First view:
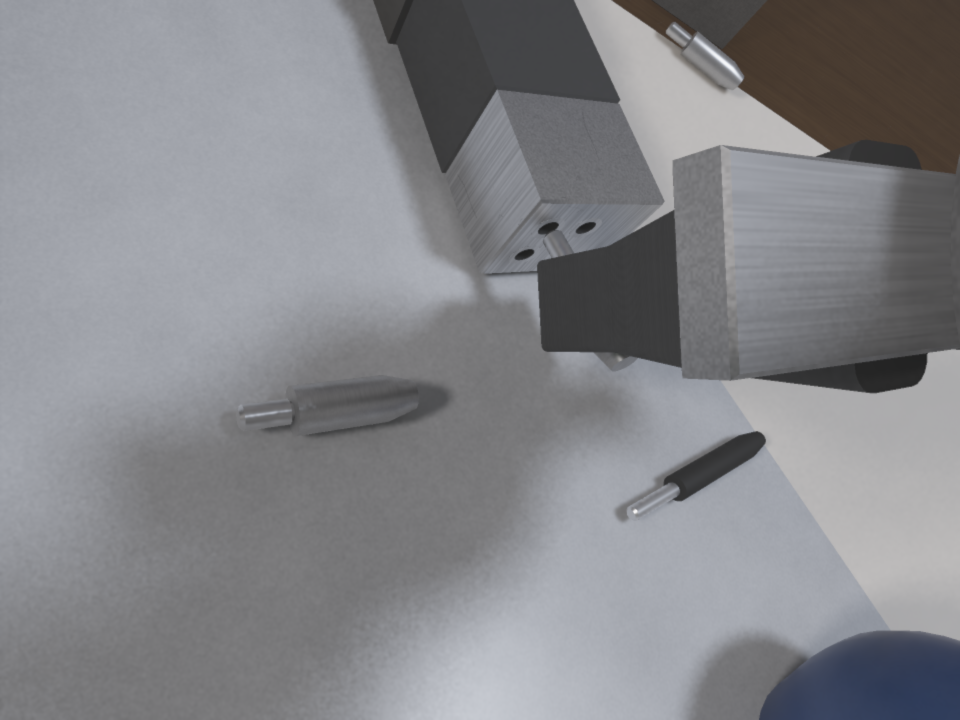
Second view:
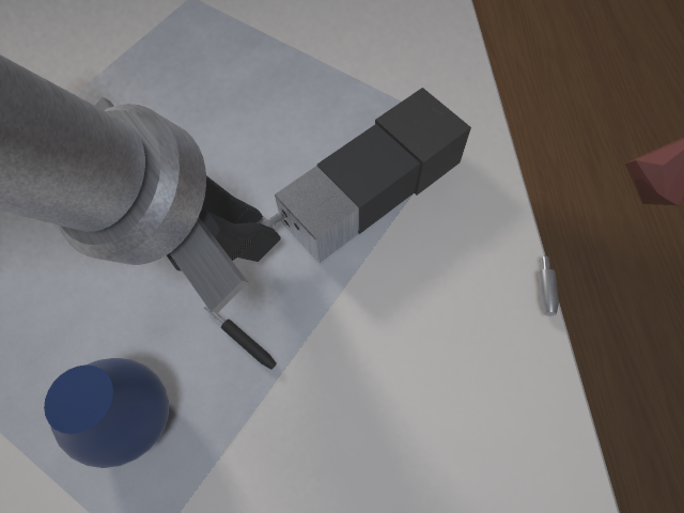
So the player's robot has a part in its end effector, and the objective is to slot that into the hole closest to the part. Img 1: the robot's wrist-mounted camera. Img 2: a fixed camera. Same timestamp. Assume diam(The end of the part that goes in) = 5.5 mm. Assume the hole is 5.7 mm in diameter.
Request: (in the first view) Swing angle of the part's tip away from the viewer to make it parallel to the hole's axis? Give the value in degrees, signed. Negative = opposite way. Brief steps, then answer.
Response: Tip at [551, 235]
30 mm back along its center line: [606, 331]
If it were straight, that would be at [592, 340]
The difference has a component of 1.9 px toward the viewer
At about 1.16 px/mm, that's 1.9 / 1.16 = 1.6 mm
Its rear end leans asin(1.6 / 30) = 3° that way, so its tip points away from the viewer
Final answer: -3
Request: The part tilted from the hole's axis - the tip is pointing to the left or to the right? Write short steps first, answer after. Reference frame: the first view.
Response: Tip at [551, 235]
30 mm back along its center line: [606, 331]
If it were straight, that would be at [592, 340]
The difference has a component of 16.0 px to the right
At about 4.25 px/mm, that's 16.0 / 4.25 = 3.8 mm
Its rear end leans asin(3.8 / 30) = 7° that way, so its tip points to the left
Final answer: left
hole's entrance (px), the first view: [548, 228]
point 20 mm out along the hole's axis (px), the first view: [575, 296]
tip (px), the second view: [282, 215]
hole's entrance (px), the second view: [284, 213]
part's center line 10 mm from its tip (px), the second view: [269, 223]
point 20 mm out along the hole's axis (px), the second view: [259, 231]
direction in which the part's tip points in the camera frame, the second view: [0.72, -0.56, 0.41]
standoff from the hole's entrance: 2.1 mm
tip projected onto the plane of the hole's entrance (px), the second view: [284, 213]
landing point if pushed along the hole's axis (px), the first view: [548, 228]
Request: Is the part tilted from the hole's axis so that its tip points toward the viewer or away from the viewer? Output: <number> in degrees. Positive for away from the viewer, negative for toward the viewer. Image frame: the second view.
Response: 8
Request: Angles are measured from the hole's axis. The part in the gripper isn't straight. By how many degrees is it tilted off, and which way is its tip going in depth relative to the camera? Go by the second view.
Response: 8°, tip away from the camera
